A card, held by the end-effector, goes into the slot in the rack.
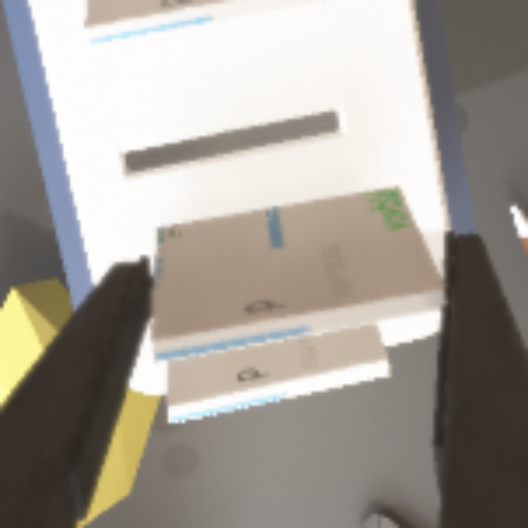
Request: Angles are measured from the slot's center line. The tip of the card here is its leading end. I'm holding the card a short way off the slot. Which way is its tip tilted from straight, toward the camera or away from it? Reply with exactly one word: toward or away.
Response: away

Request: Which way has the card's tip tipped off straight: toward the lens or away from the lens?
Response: Away from the lens, by 7°.

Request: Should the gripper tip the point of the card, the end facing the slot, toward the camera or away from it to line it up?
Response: Toward the camera

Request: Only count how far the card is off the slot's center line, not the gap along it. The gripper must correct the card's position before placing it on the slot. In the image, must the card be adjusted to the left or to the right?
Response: To the left

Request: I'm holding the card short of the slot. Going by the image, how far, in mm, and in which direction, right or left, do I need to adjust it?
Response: 3.4 mm, left

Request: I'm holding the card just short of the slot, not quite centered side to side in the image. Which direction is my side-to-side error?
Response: Rightward.

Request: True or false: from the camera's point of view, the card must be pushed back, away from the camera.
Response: True

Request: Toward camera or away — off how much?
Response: 3.2 mm toward the camera.

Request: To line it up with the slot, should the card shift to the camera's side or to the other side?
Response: the other side

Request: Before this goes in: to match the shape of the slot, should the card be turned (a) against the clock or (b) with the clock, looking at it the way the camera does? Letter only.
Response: a

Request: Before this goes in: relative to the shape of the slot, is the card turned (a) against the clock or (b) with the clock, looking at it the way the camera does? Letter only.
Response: b

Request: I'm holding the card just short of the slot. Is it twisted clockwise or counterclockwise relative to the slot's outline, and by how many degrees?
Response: Clockwise, 2 degrees.
